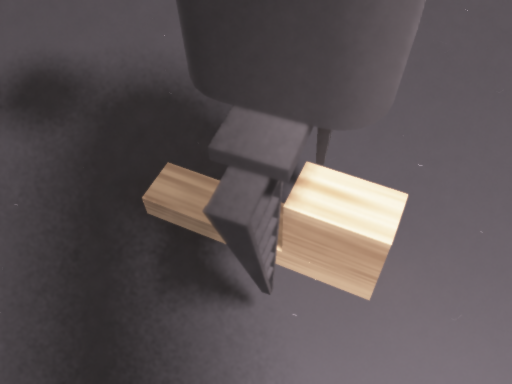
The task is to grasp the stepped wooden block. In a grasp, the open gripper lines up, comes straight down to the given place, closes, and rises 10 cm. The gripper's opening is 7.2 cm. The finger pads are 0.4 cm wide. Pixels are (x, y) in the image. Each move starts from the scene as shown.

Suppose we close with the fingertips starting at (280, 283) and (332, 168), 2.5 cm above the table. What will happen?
It's held firmly, and lifts cleanly.

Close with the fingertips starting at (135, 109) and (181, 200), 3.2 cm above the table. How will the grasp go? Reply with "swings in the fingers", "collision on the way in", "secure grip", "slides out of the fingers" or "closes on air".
closes on air

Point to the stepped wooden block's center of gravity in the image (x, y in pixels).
(297, 225)

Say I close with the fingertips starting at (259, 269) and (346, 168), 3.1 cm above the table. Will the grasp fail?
No

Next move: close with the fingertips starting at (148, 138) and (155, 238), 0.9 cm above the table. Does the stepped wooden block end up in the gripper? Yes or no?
No

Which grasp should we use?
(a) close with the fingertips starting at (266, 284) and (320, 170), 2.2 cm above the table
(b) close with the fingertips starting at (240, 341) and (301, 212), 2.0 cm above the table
(a)

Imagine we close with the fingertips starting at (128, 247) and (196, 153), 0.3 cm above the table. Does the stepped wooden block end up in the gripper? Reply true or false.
true

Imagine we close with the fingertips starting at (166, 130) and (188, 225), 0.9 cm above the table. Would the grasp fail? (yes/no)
yes

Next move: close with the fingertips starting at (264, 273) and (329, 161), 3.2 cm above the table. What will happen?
It's held firmly, and lifts cleanly.

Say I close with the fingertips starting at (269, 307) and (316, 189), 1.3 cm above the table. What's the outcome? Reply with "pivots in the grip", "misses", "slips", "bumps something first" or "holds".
holds
